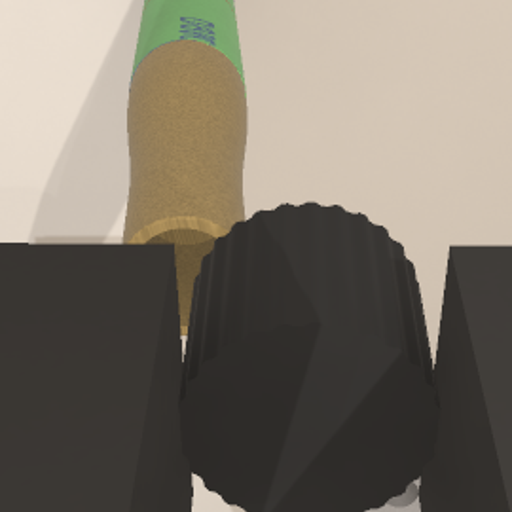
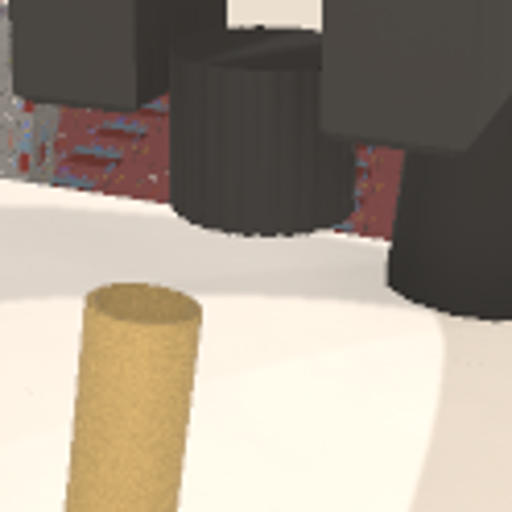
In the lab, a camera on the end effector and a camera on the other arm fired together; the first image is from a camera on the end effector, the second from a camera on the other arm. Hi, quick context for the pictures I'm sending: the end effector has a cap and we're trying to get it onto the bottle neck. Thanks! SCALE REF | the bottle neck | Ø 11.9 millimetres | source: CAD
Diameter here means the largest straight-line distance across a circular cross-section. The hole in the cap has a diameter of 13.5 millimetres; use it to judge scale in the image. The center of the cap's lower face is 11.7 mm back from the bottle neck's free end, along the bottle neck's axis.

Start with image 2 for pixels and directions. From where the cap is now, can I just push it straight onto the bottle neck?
No. Tilt the cap's back end 6 deg right and 4 deg away from the camera, pivoting on its leading end. Shift the cap 10.4 mm left. Then slide it straight on.
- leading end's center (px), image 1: [305, 304]
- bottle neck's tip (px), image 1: [184, 279]
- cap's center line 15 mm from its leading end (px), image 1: [308, 427]
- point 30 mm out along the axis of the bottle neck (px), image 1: [181, 485]
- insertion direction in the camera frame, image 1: [-0.07, -0.58, 0.81]
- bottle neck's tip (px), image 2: [144, 303]
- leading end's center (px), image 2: [262, 203]
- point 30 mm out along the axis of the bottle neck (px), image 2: [176, 2]
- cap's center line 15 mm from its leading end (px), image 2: [265, 51]
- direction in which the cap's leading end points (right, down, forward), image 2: [0.02, 0.92, 0.39]
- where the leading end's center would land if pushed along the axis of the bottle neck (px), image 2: [247, 317]
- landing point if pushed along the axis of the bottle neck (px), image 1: [294, 241]

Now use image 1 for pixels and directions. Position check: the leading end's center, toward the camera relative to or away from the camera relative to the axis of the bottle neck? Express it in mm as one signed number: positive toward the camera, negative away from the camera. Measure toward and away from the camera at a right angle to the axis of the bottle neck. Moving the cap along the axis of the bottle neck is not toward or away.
2.9

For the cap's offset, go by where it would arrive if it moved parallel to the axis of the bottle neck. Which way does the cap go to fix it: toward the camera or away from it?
Away from the camera, 2.9 mm.

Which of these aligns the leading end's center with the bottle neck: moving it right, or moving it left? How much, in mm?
left, 10.0 mm

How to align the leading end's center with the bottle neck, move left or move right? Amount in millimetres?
left, 10.0 mm
